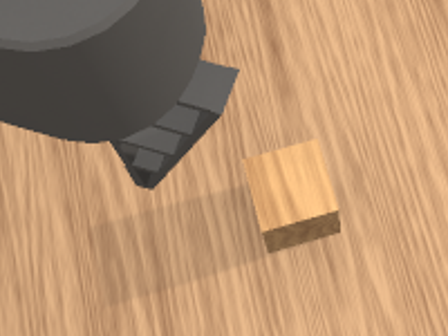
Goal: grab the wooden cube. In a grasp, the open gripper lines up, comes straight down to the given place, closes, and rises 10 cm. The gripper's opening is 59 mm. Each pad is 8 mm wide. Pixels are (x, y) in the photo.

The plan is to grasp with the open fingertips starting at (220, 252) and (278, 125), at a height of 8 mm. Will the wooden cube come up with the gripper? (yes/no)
no
